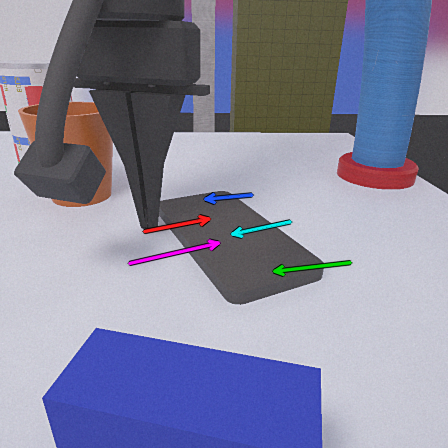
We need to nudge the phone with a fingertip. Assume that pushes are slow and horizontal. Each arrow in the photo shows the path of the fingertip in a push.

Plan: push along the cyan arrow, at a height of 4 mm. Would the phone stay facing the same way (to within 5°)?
Yes
